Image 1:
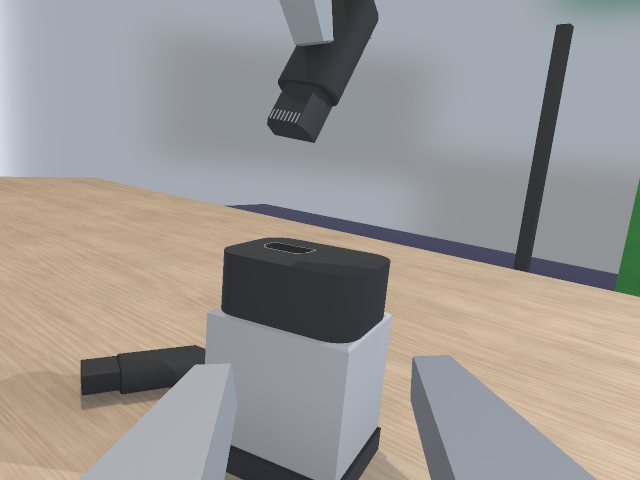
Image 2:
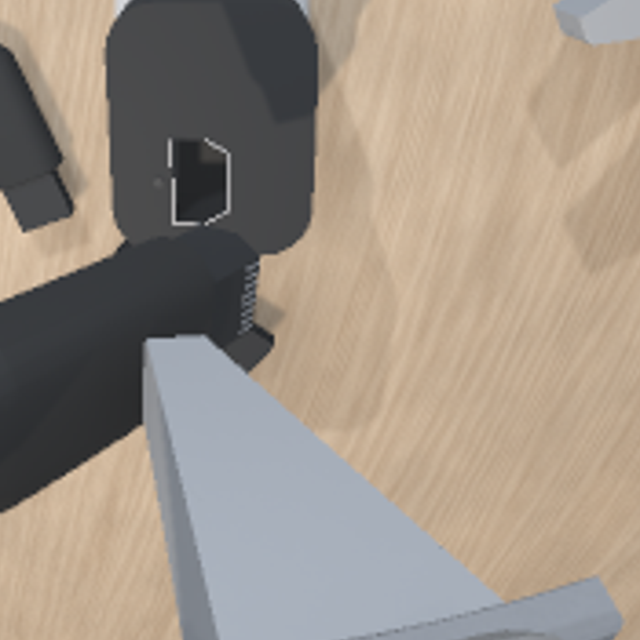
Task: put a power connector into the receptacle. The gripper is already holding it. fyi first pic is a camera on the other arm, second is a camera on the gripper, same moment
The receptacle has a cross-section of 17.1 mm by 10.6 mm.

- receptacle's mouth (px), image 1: [287, 248]
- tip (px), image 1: [288, 130]
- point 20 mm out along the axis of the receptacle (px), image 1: [291, 191]
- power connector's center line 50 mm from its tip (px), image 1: [348, 12]
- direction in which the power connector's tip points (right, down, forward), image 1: [-0.41, 0.88, -0.23]
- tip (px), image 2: [228, 284]
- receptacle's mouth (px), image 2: [200, 182]
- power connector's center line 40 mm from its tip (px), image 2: [41, 387]
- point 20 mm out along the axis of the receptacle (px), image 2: [195, 226]
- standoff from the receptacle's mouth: 40.3 mm
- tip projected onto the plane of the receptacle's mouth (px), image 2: [229, 182]
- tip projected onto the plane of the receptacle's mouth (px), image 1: [279, 250]
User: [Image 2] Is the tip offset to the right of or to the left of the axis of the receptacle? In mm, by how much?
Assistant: right, 5.8 mm
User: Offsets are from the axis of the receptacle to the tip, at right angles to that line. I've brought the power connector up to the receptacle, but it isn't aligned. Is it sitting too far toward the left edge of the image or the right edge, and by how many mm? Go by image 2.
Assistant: The right edge, 5.8 mm
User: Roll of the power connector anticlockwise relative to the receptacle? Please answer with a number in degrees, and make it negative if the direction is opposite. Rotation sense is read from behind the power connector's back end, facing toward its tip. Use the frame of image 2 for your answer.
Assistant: -2
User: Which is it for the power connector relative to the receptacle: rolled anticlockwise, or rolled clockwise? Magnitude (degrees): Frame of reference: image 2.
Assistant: clockwise, 2°
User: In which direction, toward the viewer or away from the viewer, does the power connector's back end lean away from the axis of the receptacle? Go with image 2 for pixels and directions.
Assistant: toward
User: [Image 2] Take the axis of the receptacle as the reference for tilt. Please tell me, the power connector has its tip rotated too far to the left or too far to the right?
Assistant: Too far to the right.
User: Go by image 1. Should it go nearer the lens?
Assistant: No
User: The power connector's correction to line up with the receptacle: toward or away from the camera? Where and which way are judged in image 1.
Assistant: Away
